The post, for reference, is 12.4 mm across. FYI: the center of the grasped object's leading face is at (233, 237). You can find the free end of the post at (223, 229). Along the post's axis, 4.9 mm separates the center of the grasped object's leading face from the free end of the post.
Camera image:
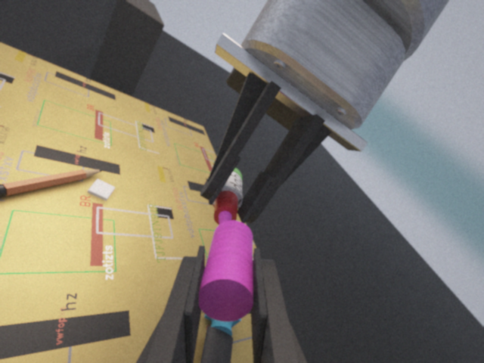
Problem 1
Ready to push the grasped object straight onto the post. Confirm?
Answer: Not yet. Tilt the grasped object's tail end 3° right and 3° away from the camera, pivoting on its leading end. Move the grasped object 4.1 mm left. Then slide it straight on.
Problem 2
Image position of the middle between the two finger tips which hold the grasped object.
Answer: (228, 269)
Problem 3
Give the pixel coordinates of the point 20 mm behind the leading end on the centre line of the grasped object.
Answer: (229, 269)
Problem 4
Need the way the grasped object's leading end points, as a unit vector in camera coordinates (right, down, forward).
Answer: [0.03, -0.35, 0.94]
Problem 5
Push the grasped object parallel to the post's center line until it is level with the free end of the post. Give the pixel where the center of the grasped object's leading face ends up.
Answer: (233, 230)
